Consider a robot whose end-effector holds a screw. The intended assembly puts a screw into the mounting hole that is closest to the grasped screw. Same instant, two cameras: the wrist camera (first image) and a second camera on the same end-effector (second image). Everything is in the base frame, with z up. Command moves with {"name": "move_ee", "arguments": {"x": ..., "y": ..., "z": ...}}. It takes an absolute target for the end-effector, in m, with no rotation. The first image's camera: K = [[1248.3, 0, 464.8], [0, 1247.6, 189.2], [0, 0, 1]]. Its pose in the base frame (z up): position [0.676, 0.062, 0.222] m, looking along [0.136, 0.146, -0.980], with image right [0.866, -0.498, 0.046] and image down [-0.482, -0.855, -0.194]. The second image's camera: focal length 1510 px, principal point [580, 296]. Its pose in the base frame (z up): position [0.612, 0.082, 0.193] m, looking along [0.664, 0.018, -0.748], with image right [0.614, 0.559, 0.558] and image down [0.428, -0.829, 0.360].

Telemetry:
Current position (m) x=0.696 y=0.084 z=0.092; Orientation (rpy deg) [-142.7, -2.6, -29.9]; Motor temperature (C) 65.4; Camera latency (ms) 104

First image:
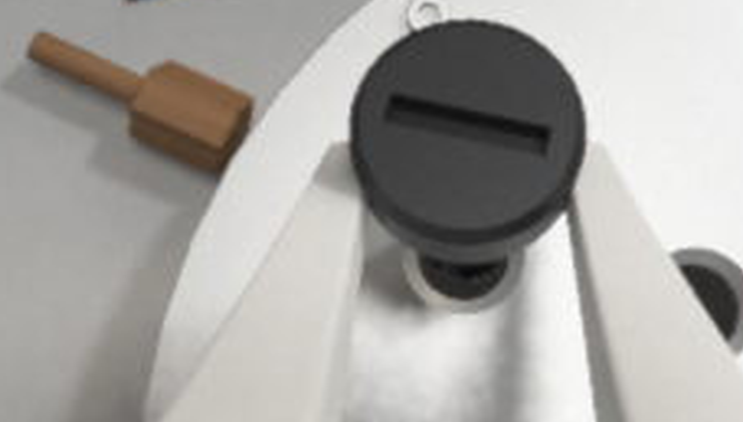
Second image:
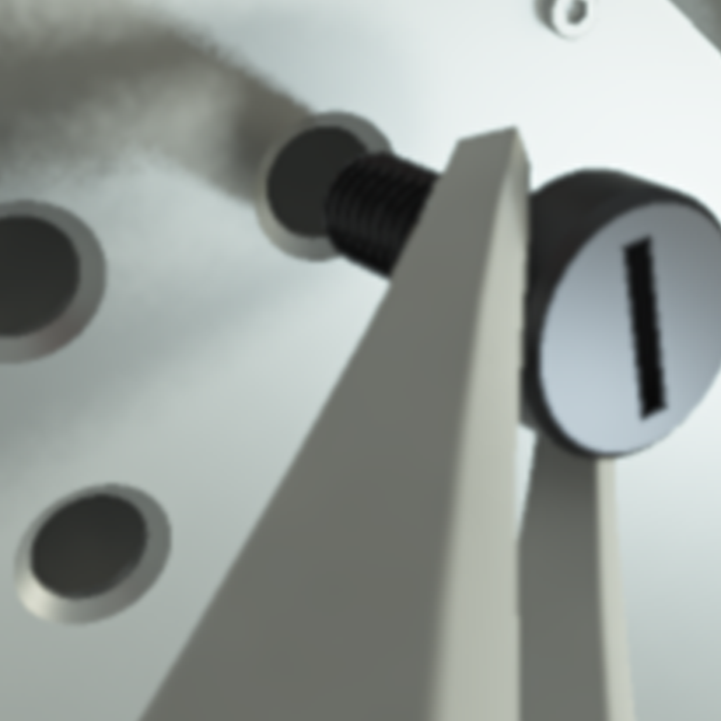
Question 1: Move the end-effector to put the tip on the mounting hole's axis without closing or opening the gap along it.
{"name": "move_ee", "arguments": {"x": 0.695, "y": 0.083, "z": 0.092}}
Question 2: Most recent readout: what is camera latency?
104 ms
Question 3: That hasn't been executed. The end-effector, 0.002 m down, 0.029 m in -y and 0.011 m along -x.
{"name": "move_ee", "arguments": {"x": 0.685, "y": 0.055, "z": 0.090}}
